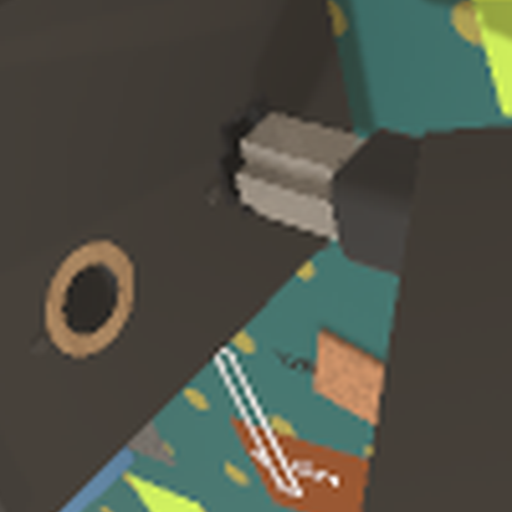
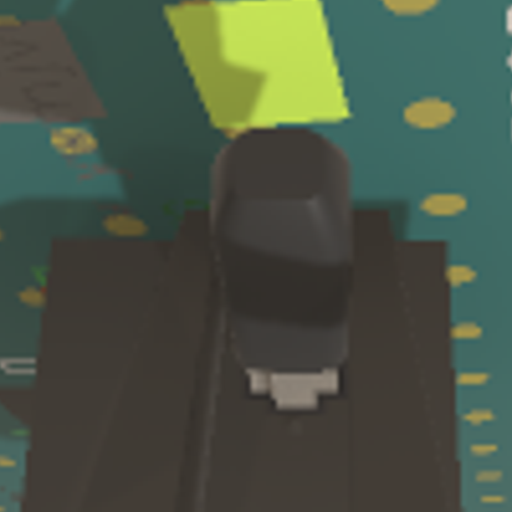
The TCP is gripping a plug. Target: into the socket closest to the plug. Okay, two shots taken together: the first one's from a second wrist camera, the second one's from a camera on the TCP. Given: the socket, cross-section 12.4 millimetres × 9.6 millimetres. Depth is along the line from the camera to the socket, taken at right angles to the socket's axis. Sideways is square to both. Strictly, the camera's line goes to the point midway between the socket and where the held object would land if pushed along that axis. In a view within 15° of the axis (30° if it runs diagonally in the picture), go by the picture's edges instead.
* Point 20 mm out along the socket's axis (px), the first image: (386, 192)
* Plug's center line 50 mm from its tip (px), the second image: (280, 187)
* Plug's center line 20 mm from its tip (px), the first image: (398, 203)
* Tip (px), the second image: (295, 369)
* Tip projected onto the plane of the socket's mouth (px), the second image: (296, 376)
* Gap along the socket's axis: 2.4 mm
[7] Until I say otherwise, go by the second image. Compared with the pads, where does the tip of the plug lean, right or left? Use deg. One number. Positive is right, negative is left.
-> -1
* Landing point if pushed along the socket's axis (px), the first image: (249, 159)
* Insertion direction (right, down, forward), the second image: [-0.04, 0.63, 0.77]
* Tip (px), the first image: (264, 163)
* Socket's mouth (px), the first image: (254, 154)
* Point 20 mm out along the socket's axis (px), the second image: (289, 310)
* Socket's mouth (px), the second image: (296, 368)
